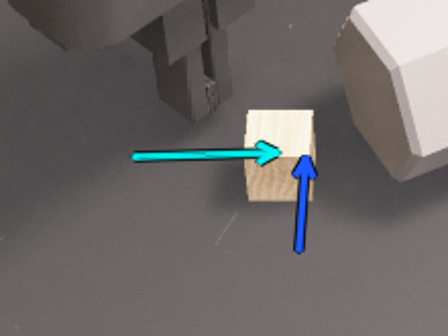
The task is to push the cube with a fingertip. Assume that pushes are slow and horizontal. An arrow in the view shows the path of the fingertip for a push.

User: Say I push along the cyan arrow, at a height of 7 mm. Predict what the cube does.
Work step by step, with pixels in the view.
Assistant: The push goes from (135, 156) to (276, 152).
In the view, it goes mostly right.
The center of mass is at (280, 155). Projected to the push's height, it's at (281, 165).
The push's line passes above the center of mass.
Pushing right, above the center of mass, turns it clockwise.
Answer: It slides, and turns clockwise by about 40° (seen from above).
